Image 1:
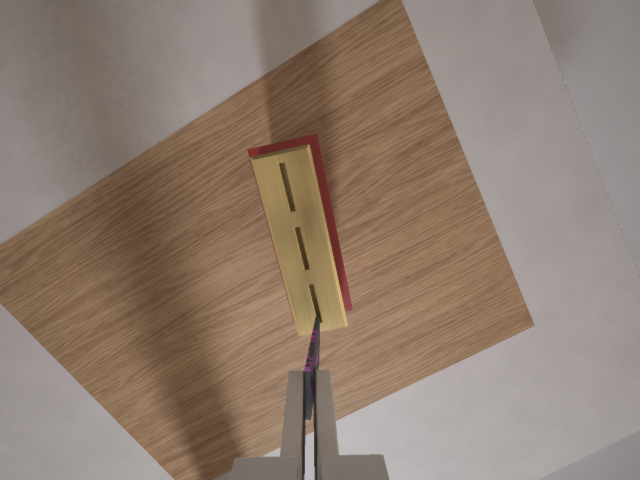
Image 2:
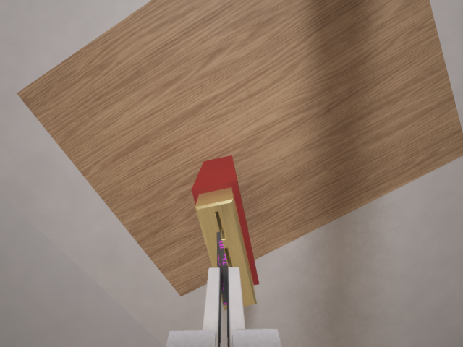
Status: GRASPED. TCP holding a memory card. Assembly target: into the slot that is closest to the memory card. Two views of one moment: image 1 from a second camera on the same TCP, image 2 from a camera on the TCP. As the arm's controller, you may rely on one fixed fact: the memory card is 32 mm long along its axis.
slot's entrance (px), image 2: (220, 225)
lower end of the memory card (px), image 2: (218, 248)
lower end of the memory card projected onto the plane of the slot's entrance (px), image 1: (316, 306)
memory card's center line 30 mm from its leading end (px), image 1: (308, 390)
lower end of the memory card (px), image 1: (317, 339)
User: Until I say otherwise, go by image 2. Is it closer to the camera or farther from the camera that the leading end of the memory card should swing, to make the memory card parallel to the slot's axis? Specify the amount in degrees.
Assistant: closer, 2°
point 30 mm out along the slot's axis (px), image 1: (316, 335)
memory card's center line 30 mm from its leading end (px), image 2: (224, 282)
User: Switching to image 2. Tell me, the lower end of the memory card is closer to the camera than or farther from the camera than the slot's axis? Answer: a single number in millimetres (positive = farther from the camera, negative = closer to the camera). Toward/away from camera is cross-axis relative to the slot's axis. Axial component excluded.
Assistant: -1.6
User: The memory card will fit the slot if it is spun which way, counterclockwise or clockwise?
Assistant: counterclockwise
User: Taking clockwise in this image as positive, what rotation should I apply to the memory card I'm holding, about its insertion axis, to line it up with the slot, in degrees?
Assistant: -13°
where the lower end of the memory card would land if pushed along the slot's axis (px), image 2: (219, 224)
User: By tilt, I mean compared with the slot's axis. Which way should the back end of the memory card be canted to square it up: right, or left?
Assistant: It should be canted left.
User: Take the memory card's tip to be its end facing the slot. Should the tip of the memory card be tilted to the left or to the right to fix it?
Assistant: The tip should be tilted to the right.
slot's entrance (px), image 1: (315, 304)
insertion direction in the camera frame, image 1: [-0.03, -0.27, 0.96]
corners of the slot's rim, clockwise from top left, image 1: (308, 285), (313, 284), (322, 322), (317, 323)
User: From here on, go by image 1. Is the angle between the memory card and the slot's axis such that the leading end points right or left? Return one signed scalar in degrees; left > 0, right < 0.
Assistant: -8
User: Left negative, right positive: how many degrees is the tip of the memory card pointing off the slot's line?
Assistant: 8°
